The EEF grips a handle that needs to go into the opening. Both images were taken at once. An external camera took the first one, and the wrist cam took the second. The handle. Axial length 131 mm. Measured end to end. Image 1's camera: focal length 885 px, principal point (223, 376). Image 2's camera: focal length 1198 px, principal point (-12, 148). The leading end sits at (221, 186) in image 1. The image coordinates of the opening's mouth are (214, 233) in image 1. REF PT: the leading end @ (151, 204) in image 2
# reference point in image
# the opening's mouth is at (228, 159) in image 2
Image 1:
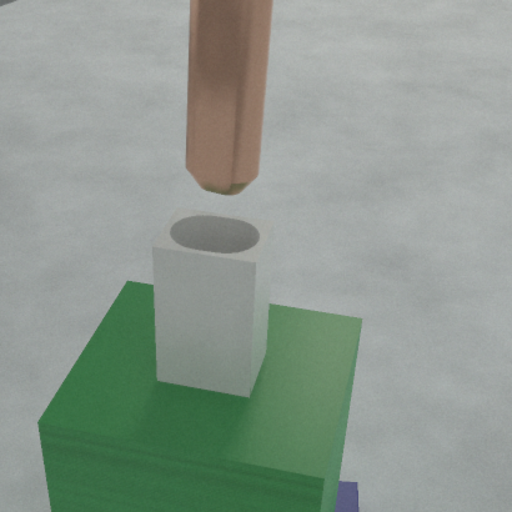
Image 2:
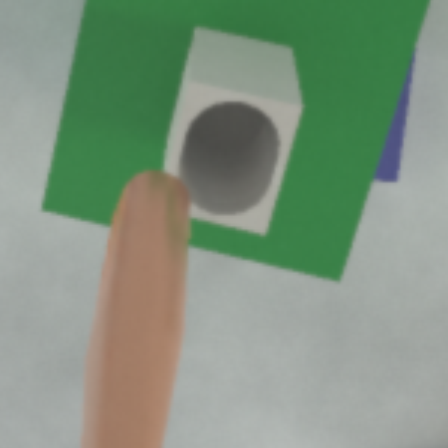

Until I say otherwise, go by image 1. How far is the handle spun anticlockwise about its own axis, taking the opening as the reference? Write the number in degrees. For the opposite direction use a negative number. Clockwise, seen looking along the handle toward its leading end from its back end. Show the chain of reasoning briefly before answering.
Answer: Across its leading end, its midline runs from (200, 181) to (241, 191)
Matched to the opening, that would run from (199, 183) to (242, 190)
So it's rolled about 9° clockwise
Answer: -9
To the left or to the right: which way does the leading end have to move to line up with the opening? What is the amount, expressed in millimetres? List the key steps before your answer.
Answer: Leading end at (221, 186), opening at (214, 233)
Gap along the axis ≈ 18.1 mm
Pushed straight in, it lands at (219, 261)
Its miss has a component of 5.2 px to the right
Scale that way ≈ 4.41 px/mm
Offset = 5.2 / 4.41 = 1.2 mm
Answer: 1.2 mm left
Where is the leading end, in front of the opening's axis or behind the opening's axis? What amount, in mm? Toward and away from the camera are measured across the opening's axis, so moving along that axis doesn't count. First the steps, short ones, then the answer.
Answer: Image 1: leading end at (221, 186), opening at (214, 233)
Image 2: leading end at (151, 204), opening at (228, 159)
Let g be the gap along the axis, d the offset away from image 1's camera, and s the offset to the right in image 1
s ≈ 1.2 mm
In image 1 it looks 9.7 mm out along the axis: 0.87 g + 0.5 d = 9.7
In image 2 it looks -12.0 mm across the axis (right is positive): 1.0 d + 0.01 s = -12.0
Solving: g = 18.1 mm, d = -12.0 mm
Answer: 12.0 mm in front
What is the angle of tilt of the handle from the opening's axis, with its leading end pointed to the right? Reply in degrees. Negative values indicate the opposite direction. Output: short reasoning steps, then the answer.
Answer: Leading end at (221, 186)
30 mm back along its center line: (229, 40)
If it were straight, that would be at (223, 40)
The difference has a component of 5.4 px to the right
At about 5.34 px/mm, that's 5.4 / 5.34 = 1.0 mm
Its back end leans asin(1.0 / 30) = 2° that way, so its leading end points to the left
Answer: -2
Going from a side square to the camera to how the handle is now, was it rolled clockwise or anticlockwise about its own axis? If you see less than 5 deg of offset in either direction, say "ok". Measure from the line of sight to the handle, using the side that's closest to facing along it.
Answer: Clockwise
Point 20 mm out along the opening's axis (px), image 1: (216, 153)
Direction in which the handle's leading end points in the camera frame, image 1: [-0.05, 0.78, 0.62]
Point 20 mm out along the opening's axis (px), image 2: (227, 202)
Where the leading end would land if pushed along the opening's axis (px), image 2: (157, 166)
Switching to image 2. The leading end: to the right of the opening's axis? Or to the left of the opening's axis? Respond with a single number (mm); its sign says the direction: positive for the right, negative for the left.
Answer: -11.9
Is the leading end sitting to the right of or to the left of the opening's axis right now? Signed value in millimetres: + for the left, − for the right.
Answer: 11.9
